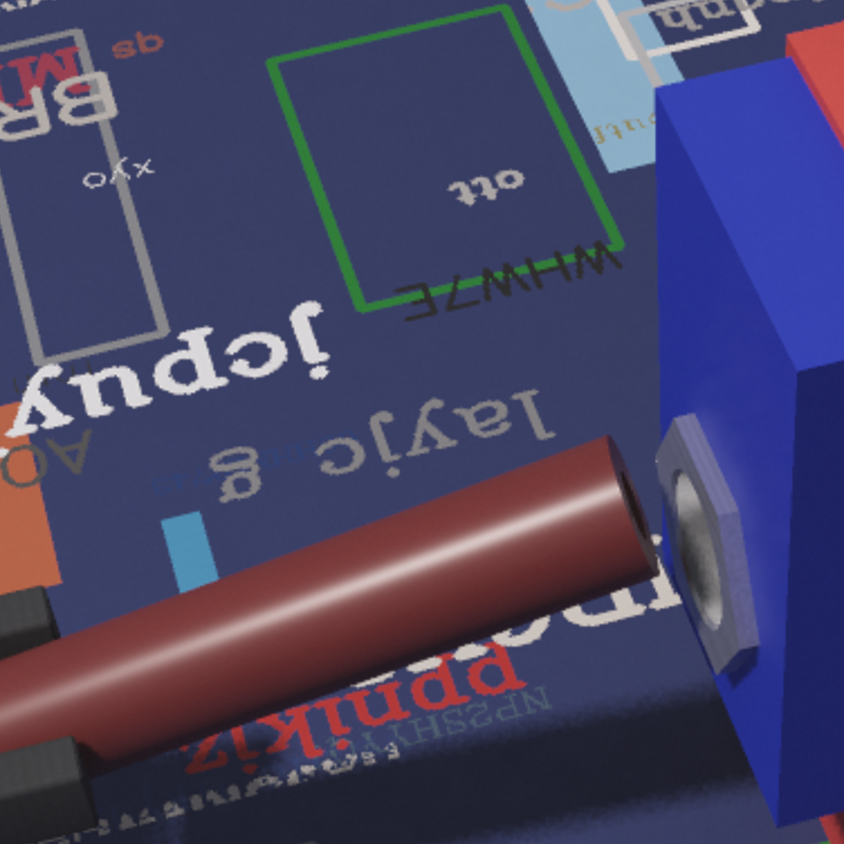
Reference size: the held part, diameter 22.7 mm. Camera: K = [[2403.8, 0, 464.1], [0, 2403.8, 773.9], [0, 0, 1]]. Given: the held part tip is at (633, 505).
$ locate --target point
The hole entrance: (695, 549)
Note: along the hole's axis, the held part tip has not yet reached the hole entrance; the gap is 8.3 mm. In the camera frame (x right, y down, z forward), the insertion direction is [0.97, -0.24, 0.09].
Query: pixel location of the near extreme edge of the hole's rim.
(711, 546)

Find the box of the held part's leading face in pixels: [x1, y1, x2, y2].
[607, 434, 659, 576]

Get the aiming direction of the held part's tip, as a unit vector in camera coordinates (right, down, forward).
[0.93, -0.32, -0.21]

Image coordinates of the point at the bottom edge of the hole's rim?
(713, 625)

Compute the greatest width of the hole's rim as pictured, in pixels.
156

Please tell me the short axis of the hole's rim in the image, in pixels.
32

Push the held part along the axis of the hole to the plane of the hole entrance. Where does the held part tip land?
(686, 492)

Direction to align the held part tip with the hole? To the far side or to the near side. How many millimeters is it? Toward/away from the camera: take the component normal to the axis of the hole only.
3.0 mm to the far side

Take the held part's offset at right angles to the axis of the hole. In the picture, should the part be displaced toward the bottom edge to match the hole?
Yes

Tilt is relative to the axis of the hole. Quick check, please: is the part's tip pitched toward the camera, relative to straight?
Yes

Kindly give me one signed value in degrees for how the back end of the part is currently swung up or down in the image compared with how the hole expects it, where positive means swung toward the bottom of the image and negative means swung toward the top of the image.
+6°

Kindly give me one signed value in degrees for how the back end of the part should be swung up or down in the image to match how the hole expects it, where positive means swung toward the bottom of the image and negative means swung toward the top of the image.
-6°
